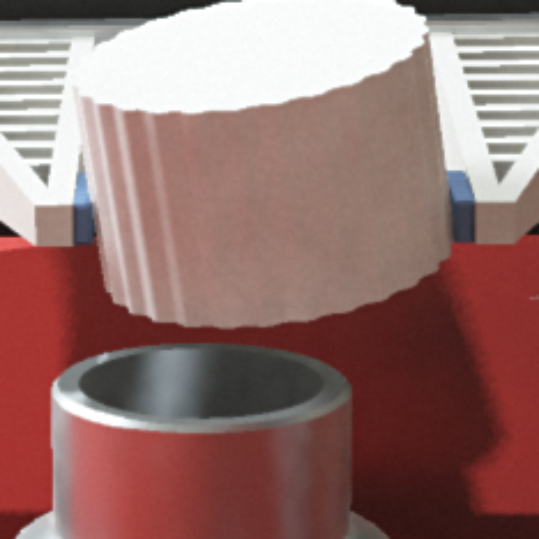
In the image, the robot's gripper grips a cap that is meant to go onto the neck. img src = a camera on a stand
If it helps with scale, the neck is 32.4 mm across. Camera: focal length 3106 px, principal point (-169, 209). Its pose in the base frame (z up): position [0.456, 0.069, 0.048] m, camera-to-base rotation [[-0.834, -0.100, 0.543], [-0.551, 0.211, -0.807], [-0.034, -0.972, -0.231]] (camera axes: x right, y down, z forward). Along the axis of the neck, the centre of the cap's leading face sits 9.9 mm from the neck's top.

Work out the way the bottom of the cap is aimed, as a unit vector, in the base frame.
[-0.07, -0.17, -0.98]
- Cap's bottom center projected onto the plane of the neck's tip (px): (278, 342)

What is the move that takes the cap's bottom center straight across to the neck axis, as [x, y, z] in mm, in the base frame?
[0.8, 17.8, 0.0]
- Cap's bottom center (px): (278, 258)
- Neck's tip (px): (200, 382)

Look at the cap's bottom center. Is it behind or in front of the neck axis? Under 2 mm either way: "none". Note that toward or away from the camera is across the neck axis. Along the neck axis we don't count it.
Behind

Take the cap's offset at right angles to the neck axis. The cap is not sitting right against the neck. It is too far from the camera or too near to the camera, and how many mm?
Too far from the camera, by 15.6 mm.
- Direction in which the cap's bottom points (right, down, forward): [0.18, 0.93, 0.32]

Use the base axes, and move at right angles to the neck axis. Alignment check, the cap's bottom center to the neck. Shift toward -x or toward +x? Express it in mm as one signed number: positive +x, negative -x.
0.8
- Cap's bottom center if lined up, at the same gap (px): (199, 294)

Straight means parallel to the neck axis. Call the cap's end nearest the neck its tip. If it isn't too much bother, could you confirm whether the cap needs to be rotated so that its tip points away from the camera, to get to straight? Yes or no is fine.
No

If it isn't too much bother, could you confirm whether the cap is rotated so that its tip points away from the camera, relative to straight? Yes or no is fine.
Yes
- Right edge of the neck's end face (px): (345, 382)

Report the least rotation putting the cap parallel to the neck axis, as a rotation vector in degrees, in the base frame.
[10, -4, 0]

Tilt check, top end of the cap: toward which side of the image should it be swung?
Right

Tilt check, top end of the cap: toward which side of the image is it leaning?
Left
